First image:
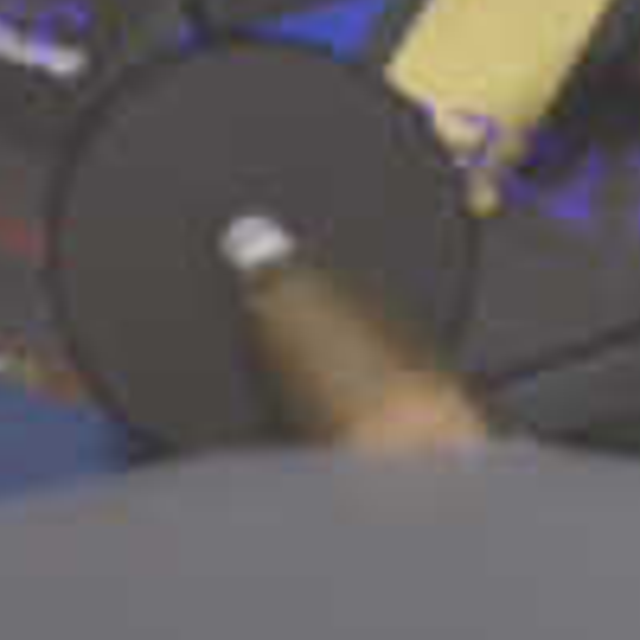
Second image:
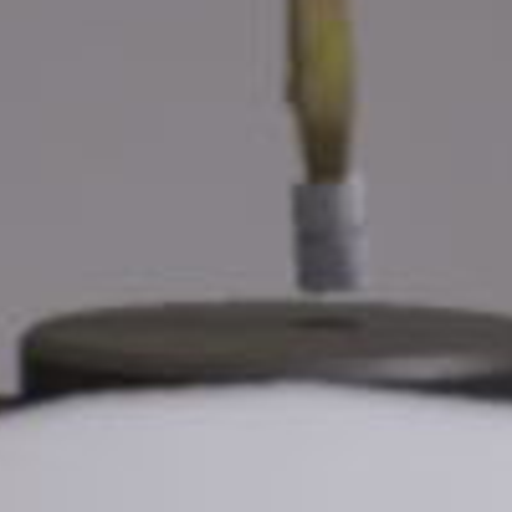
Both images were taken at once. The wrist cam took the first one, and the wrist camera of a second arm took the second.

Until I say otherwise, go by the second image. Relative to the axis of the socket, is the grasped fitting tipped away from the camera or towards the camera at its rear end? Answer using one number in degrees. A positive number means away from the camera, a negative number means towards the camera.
-4
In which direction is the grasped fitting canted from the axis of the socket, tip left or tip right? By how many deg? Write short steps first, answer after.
Tip at (332, 287)
20 mm back along its center line: (320, 89)
If it were straight, that would be at (337, 89)
The difference has a component of 17.2 px left
At about 9.95 px/mm, that's 17.2 / 9.95 = 1.7 mm
Its rear end leans asin(1.7 / 20) = 5° that way, so its tip points right
Final answer: right, 5°
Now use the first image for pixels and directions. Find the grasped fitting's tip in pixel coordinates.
(252, 244)
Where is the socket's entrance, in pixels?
(250, 243)
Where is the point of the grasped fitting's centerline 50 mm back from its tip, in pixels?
(354, 376)
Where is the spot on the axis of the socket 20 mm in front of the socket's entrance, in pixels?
(271, 277)
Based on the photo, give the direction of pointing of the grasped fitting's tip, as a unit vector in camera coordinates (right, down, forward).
[-0.26, -0.42, 0.87]
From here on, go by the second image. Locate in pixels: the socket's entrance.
(325, 323)
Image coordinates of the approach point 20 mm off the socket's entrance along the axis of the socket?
(330, 127)
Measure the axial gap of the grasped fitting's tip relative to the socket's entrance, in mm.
3.8 mm
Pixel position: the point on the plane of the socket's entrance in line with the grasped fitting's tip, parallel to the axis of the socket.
(331, 323)
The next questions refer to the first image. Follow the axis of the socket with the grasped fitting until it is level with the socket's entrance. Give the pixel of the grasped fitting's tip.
(248, 238)
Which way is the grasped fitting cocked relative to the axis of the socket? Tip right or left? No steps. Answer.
left
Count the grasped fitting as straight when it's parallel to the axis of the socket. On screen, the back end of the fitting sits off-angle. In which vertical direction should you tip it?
Up
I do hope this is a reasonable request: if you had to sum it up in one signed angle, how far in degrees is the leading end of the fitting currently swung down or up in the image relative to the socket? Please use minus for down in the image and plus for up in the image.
+4°
